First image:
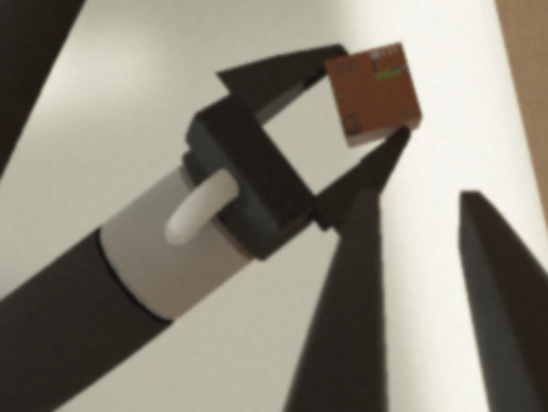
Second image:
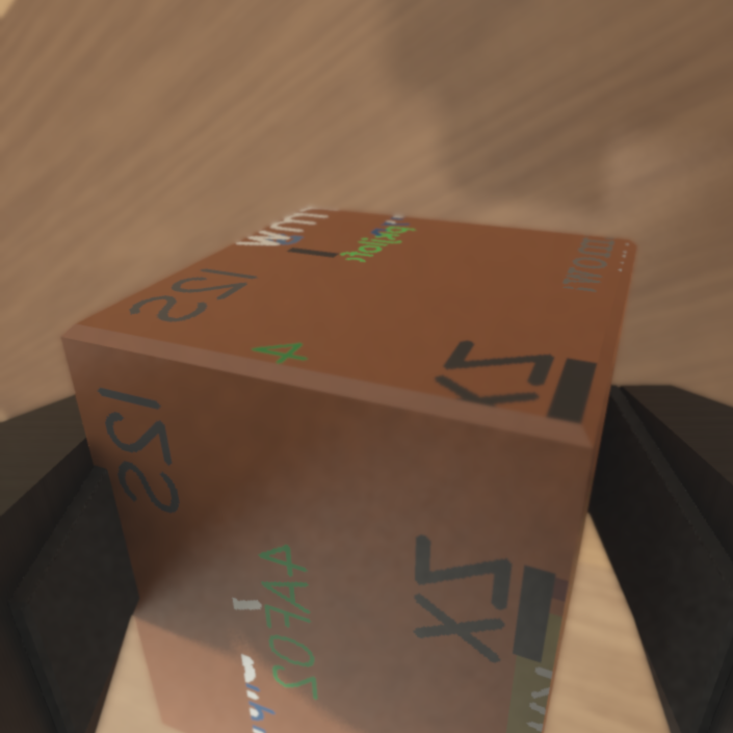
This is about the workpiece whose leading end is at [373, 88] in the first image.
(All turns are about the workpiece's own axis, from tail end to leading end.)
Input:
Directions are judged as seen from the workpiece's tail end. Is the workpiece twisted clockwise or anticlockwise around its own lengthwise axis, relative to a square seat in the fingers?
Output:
anticlockwise
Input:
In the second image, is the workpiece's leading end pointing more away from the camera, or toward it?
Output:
toward
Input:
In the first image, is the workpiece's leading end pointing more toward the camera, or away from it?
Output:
toward
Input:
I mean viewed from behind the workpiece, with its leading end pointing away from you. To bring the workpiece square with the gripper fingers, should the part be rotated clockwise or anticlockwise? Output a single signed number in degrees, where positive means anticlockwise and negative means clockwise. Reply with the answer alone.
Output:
-23
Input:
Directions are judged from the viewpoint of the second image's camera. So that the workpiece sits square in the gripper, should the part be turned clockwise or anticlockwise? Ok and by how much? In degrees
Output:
anticlockwise, 23°
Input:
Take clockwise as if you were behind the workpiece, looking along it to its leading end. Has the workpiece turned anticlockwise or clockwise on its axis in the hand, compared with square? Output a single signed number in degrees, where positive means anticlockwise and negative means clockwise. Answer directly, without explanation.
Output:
23
